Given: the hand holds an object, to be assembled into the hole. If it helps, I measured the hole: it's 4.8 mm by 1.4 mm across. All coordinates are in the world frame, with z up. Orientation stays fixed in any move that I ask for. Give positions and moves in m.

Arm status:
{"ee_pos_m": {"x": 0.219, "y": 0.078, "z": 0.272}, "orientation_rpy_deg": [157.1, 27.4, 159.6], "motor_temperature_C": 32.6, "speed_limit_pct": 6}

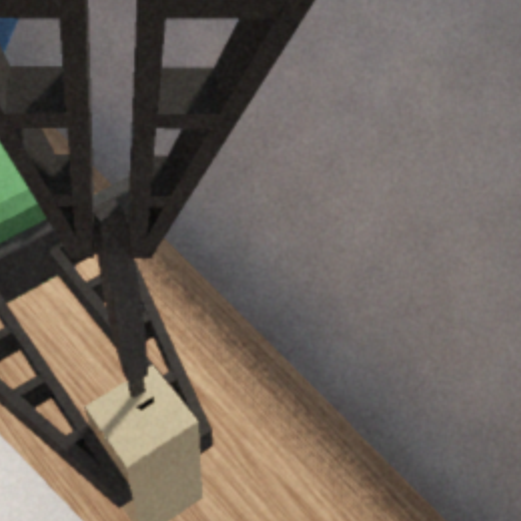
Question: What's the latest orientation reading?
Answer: [157.1, 27.4, 159.6]
